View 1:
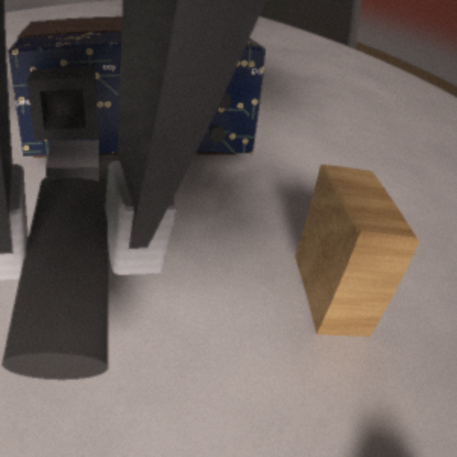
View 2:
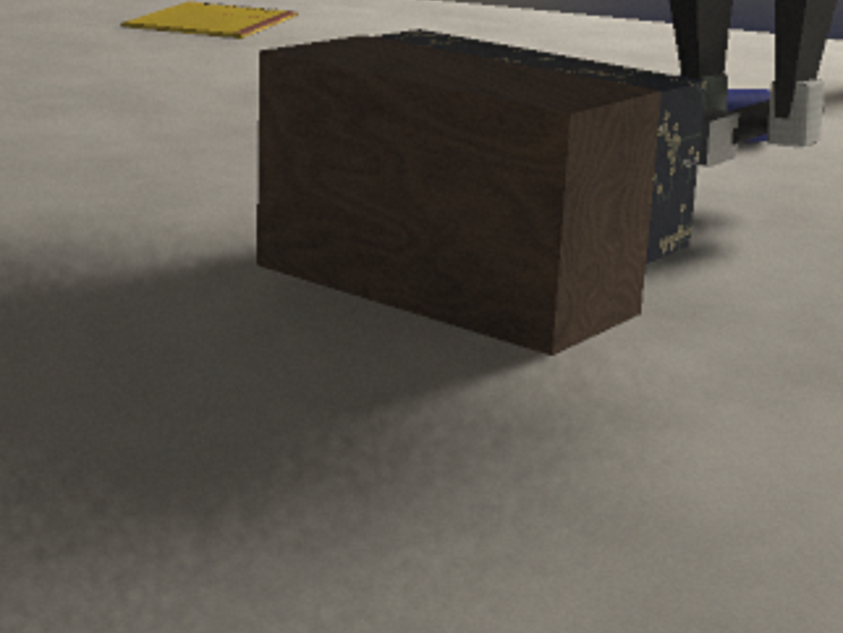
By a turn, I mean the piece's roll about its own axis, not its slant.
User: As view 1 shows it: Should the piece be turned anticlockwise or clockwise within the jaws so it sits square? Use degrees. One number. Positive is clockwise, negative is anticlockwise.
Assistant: 3
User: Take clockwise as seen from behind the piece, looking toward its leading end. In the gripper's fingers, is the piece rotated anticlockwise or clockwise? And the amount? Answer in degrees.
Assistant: 3 degrees anticlockwise
